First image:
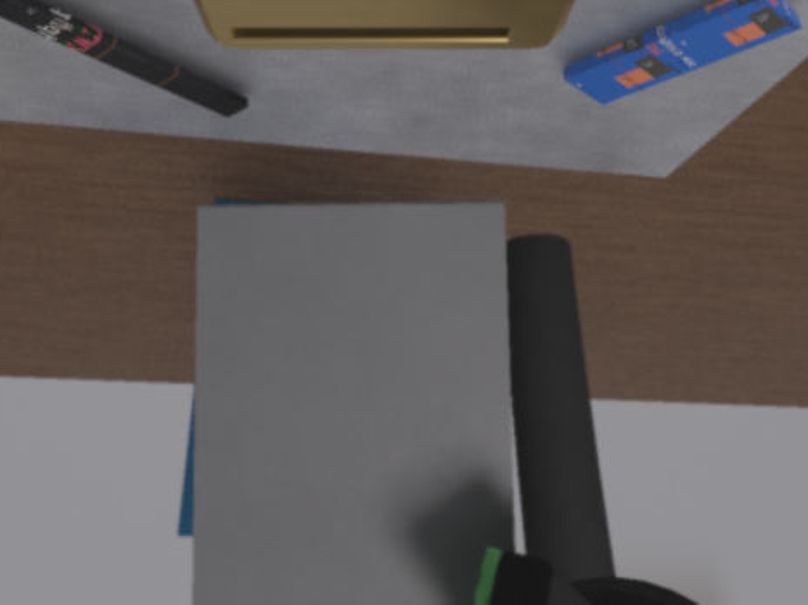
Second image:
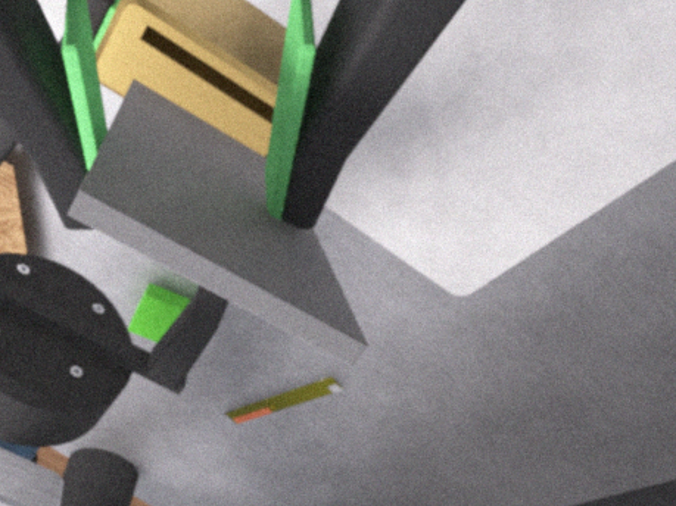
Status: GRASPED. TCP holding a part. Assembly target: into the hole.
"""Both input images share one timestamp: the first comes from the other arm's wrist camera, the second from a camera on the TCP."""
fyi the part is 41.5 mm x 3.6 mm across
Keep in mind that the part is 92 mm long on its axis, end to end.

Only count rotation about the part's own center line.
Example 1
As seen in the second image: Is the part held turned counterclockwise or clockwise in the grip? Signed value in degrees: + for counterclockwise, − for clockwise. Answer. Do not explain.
-30
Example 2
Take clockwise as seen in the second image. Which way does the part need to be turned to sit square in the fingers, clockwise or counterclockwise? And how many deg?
30° counterclockwise
